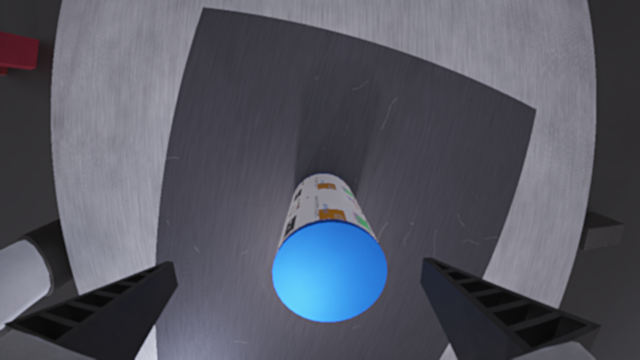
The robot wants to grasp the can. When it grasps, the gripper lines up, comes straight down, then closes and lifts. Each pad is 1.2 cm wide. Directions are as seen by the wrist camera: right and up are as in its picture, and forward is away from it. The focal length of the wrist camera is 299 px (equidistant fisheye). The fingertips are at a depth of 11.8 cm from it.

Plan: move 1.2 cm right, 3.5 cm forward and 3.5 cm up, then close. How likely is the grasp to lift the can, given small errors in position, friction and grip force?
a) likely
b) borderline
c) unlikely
c

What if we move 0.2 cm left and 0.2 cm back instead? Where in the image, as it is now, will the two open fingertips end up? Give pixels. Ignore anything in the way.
(170, 274) and (418, 272)

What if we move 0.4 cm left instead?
(168, 272) and (413, 271)
